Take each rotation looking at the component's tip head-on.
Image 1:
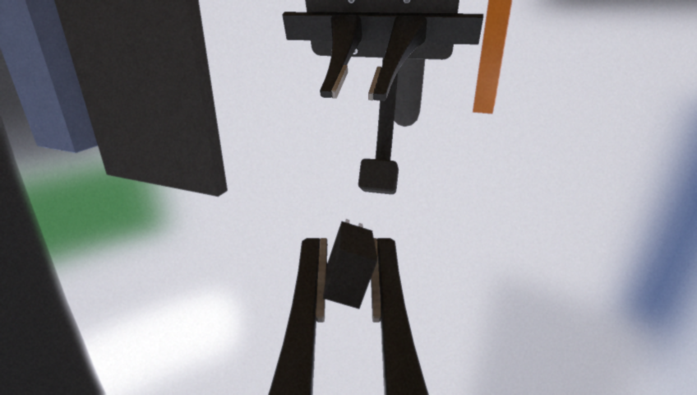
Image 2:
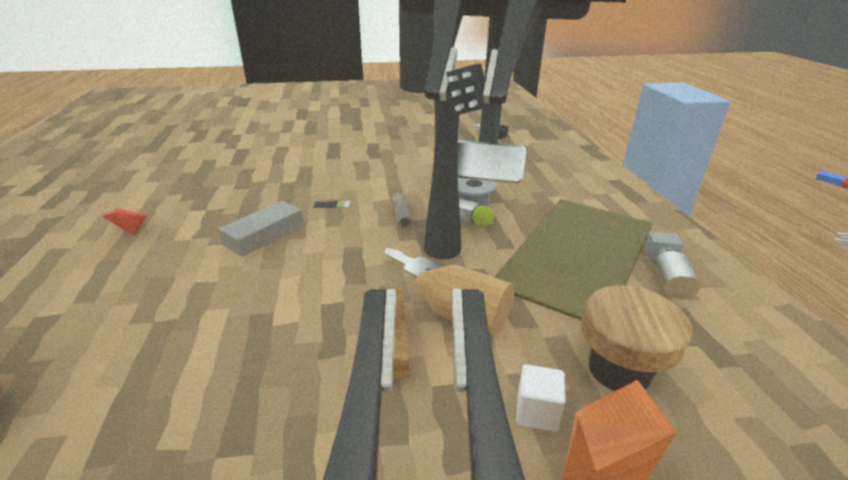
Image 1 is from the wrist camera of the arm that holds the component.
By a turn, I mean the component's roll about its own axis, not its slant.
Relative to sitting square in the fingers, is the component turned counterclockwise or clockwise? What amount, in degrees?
counterclockwise, 18.0°
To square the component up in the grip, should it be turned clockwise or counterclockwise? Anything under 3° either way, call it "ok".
clockwise
